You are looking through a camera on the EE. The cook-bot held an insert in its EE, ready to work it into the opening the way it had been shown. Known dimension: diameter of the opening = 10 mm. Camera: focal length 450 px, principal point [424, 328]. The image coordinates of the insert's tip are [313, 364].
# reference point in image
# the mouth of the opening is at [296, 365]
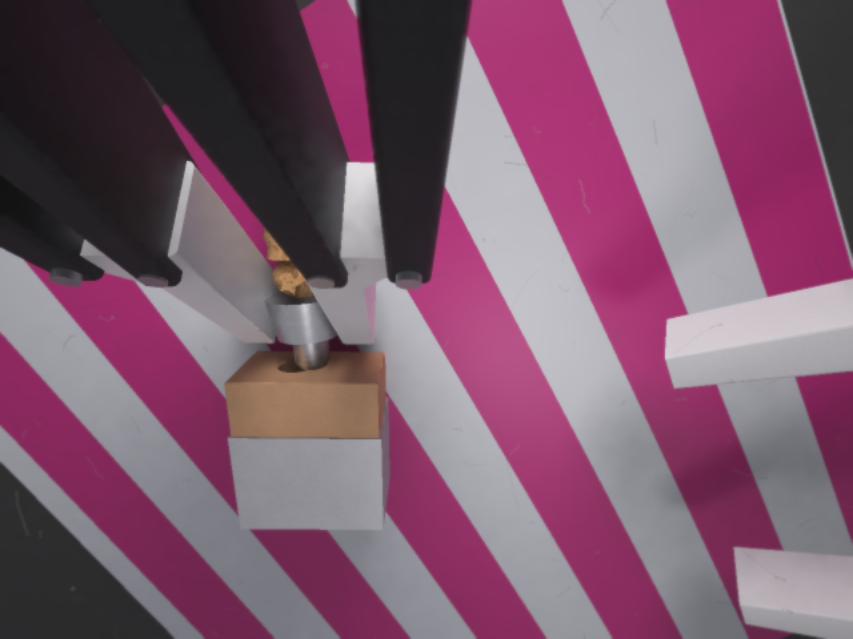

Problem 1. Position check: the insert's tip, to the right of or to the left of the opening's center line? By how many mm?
Right, 5 mm
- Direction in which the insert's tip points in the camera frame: [0.05, 0.95, 0.31]
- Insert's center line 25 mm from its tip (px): [301, 277]
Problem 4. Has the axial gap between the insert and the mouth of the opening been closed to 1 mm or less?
Yes
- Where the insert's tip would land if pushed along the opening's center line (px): [313, 365]
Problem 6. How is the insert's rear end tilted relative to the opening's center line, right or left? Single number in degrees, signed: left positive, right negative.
3
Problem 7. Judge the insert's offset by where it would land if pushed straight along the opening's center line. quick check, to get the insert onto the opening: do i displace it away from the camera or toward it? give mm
away from the camera, 2 mm
